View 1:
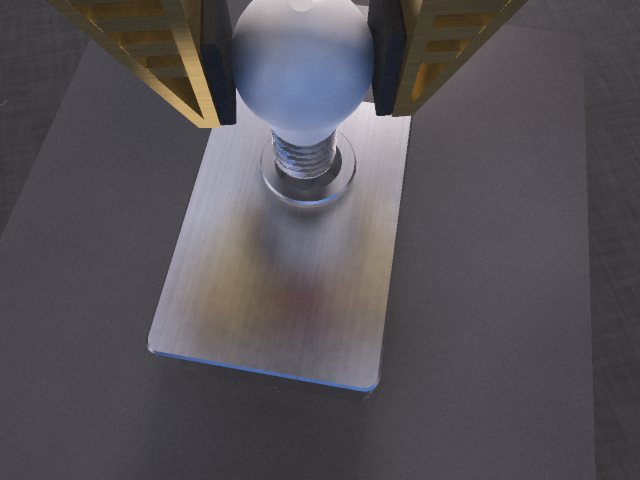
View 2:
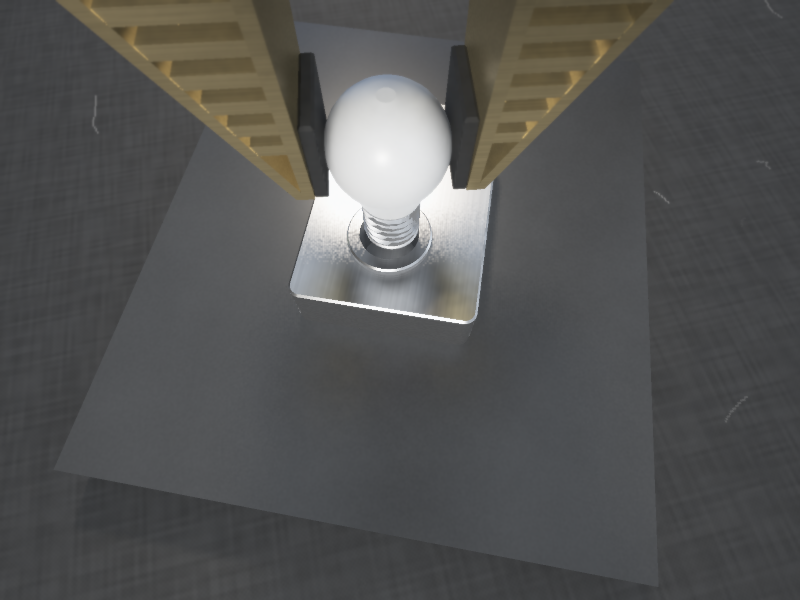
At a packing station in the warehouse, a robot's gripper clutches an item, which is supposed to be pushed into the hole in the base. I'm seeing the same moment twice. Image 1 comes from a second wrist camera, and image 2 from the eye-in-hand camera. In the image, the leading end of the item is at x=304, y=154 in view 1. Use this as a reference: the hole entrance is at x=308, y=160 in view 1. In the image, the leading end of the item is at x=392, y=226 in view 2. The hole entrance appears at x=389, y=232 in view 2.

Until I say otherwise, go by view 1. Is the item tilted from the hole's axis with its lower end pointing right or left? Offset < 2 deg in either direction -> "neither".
neither

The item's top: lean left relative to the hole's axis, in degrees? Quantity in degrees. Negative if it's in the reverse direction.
0

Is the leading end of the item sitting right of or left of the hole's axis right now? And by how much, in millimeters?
Left, 0.6 mm

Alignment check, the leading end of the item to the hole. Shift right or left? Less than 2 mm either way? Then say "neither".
neither
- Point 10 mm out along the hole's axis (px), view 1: x=307, y=130
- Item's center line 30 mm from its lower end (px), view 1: x=302, y=37
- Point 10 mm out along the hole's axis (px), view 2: x=388, y=206
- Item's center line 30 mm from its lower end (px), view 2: x=387, y=125
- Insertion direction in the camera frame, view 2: [0.00, 0.40, 0.92]
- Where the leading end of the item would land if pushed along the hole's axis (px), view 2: x=392, y=232
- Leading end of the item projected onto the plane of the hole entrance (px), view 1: x=305, y=160
